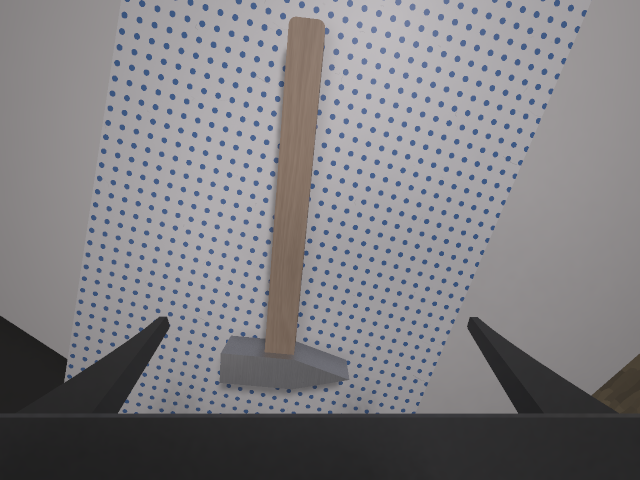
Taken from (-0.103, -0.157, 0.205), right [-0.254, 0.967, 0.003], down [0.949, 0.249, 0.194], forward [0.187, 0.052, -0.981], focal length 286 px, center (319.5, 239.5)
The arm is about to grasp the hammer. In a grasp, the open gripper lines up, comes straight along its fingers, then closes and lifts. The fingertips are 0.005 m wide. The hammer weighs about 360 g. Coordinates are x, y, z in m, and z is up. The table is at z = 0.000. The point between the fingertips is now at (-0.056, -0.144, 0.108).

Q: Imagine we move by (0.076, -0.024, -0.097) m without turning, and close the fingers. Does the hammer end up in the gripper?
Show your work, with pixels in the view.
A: Open fingertips: (187, 343) and (334, 343)
Their height above the table: 0.011 m
Way in: clear.
The fingers overlap it by 0.014 m from their tips.
Width at the pads: 0.054 m
Once gripped, the pads press on it about 10° from head-on.
Weight: about 360 g
Center of mass: (277, 343)
The pads can hold that.
Answer: Yes.
